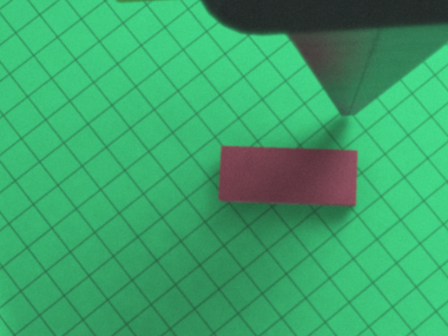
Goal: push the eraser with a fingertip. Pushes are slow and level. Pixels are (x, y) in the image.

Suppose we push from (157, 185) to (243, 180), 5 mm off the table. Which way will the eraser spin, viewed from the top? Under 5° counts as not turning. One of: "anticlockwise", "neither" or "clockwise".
neither
